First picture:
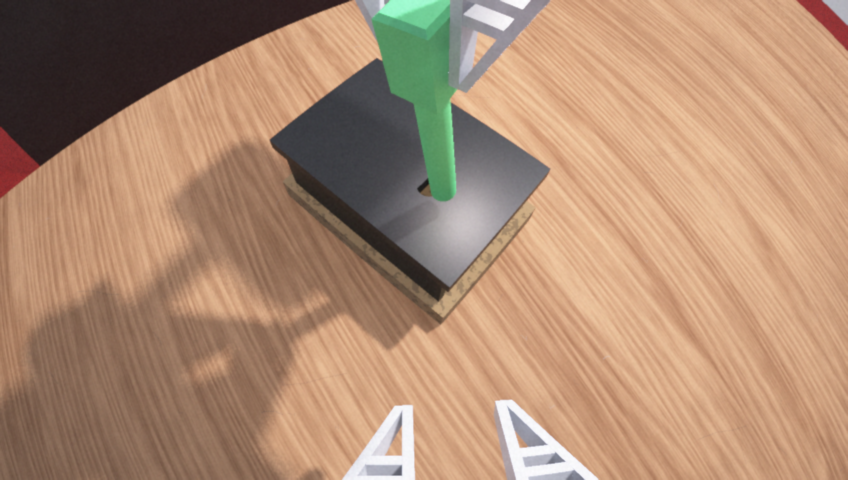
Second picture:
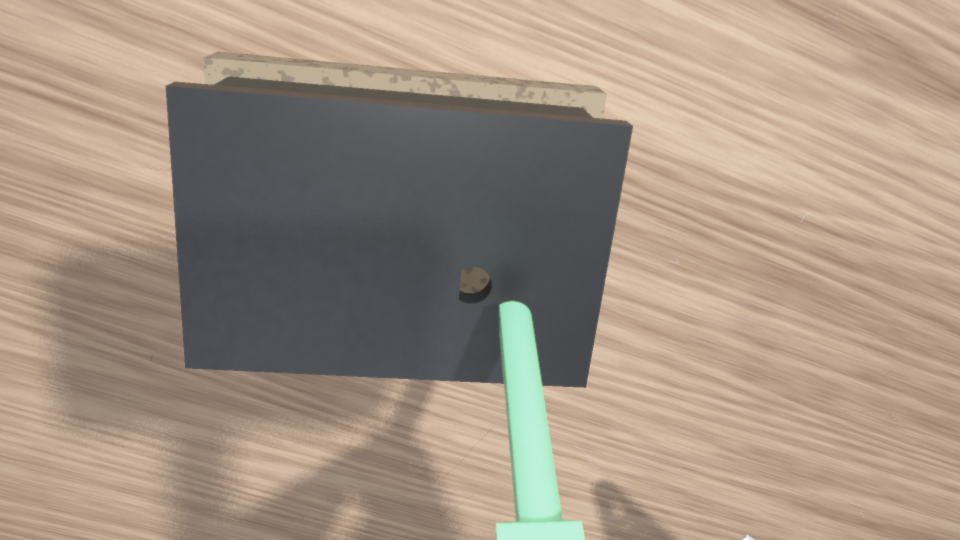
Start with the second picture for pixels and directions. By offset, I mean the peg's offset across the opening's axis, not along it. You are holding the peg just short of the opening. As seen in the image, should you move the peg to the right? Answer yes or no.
No
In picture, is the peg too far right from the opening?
Yes
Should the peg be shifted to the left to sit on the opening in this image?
Yes
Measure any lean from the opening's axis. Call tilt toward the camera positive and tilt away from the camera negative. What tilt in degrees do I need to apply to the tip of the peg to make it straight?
-9°
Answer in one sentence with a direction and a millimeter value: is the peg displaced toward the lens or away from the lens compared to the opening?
It is displaced 4.2 mm away from the lens.
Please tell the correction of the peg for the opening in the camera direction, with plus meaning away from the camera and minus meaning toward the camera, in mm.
-4.2 mm
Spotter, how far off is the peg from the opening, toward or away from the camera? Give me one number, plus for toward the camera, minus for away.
-4.2 mm
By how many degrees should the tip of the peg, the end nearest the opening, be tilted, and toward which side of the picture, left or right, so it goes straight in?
4° to the left
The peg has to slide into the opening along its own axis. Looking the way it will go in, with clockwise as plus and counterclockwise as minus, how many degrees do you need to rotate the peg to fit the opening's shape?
+6°
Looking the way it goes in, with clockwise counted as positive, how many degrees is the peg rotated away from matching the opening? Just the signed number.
-6
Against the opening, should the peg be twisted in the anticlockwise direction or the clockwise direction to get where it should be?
clockwise
